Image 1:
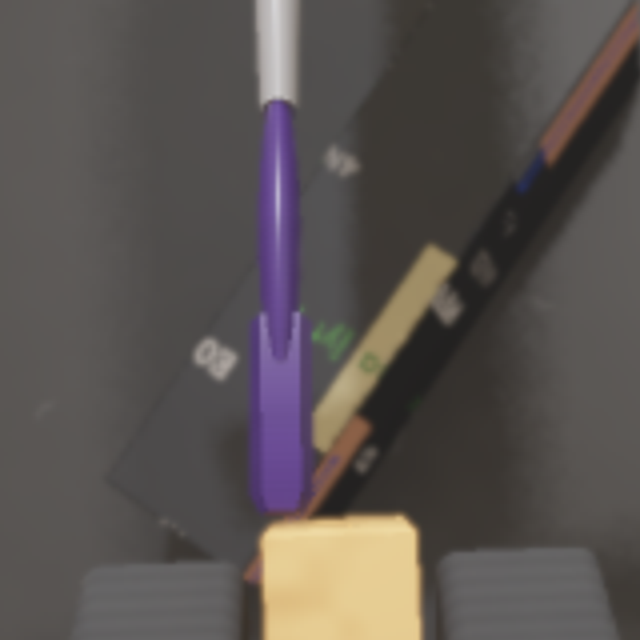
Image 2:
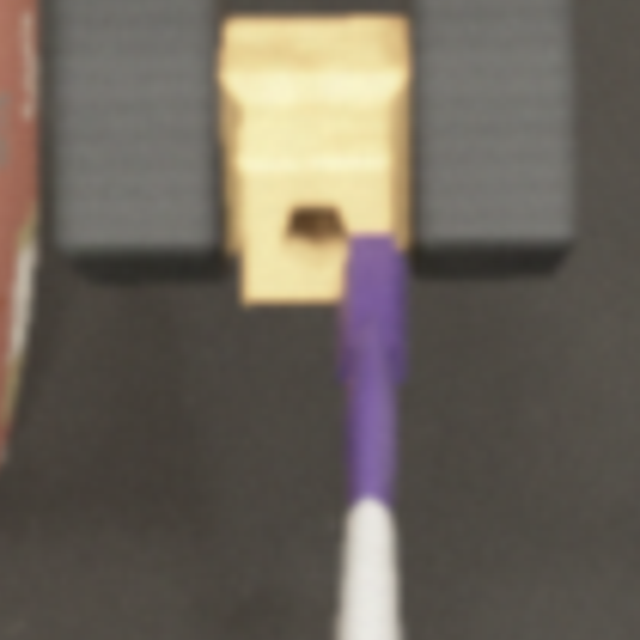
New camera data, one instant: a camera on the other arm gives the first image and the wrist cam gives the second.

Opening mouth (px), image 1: [338, 523]
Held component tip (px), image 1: [282, 513]
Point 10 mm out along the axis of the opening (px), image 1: [332, 359]
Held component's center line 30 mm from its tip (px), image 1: [278, 56]
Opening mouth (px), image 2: [315, 234]
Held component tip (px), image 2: [373, 247]
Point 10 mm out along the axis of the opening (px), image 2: [314, 303]
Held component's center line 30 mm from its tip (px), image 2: [369, 584]
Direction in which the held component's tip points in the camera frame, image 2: [0.01, -0.68, 0.73]
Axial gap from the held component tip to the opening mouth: 0.7 mm
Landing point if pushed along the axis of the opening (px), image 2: [372, 242]
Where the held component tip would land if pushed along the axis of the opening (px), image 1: [282, 524]

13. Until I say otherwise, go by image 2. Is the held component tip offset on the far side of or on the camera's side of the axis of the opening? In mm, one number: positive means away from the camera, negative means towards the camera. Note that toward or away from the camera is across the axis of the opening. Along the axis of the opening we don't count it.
0.5

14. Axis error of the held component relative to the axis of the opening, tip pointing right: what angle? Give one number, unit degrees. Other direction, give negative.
1

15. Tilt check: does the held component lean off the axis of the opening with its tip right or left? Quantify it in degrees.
Right, 1°

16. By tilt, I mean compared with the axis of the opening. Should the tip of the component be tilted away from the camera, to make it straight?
Yes

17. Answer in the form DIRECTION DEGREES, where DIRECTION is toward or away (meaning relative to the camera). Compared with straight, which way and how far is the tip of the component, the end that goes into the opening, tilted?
toward 11

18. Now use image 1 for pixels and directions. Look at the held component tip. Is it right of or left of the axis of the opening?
Left

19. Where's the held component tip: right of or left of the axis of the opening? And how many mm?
Left, 3.4 mm
